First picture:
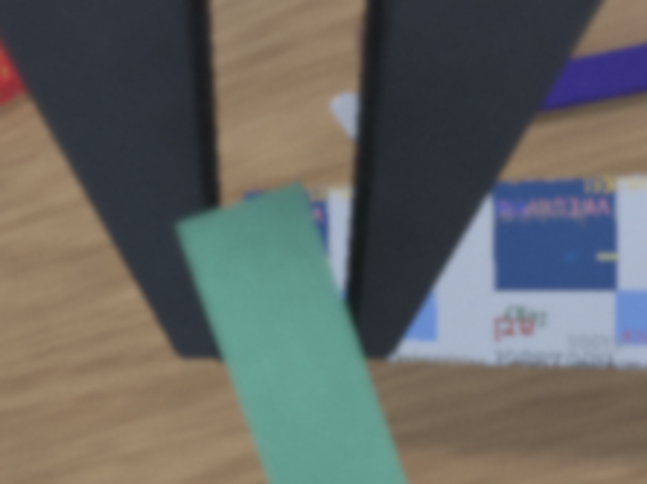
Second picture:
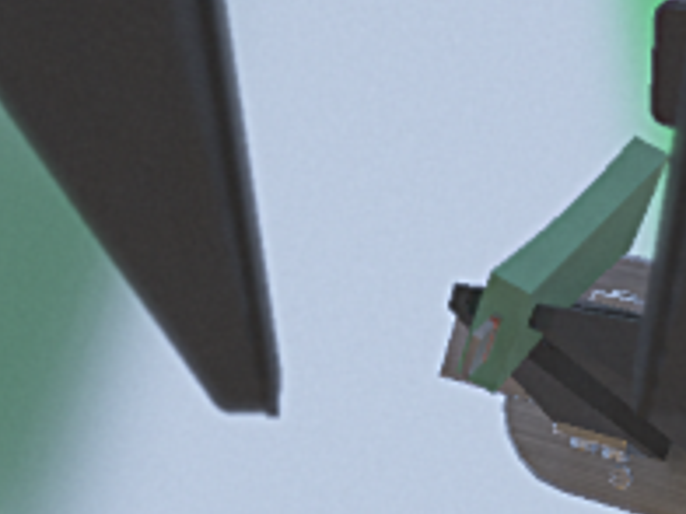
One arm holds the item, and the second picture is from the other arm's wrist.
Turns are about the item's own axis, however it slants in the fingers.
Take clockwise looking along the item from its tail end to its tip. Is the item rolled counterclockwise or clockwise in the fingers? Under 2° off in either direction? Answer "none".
Counterclockwise
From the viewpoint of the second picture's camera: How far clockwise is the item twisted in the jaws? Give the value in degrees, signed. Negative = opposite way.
19.4
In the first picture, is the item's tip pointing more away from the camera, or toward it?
Away
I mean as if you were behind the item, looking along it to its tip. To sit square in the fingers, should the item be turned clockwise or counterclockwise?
Clockwise
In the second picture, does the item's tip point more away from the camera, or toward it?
Toward
